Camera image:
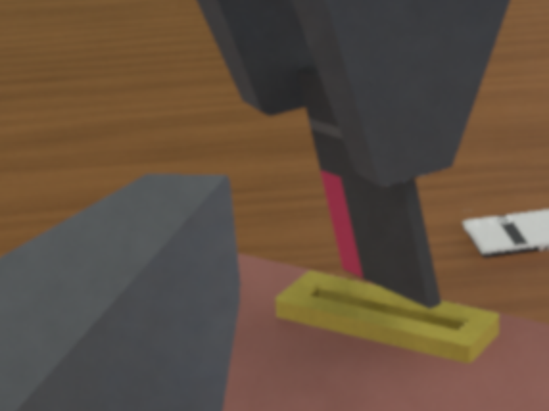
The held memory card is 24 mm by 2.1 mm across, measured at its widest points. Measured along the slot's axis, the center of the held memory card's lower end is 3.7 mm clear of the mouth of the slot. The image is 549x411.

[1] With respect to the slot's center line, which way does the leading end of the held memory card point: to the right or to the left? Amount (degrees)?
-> 9.9 degrees right
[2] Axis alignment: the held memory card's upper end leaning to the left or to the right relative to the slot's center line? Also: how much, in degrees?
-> 9.9 degrees left
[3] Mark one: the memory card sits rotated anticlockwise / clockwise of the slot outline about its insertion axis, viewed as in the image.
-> clockwise
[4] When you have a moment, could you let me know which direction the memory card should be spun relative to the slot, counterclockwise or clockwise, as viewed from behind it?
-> Counterclockwise
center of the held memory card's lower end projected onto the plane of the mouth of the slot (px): (391, 309)
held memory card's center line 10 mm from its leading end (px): (376, 223)
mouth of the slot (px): (386, 306)
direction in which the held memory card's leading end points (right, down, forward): [0.19, 0.92, 0.34]
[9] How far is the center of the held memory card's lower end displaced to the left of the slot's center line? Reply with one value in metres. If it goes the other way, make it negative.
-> -0.0008
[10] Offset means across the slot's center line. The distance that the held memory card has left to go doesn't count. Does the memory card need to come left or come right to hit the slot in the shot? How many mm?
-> Left, 0.8 mm
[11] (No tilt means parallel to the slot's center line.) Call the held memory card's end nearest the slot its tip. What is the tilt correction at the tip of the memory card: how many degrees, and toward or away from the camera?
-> 5.1° away from the camera
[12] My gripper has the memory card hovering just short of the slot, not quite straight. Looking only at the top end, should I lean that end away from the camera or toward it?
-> Toward the camera.
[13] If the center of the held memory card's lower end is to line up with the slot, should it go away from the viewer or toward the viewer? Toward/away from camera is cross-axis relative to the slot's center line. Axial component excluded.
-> away
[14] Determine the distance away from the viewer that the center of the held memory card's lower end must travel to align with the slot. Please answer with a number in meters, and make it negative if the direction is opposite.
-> 0.0009
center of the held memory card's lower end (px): (390, 287)
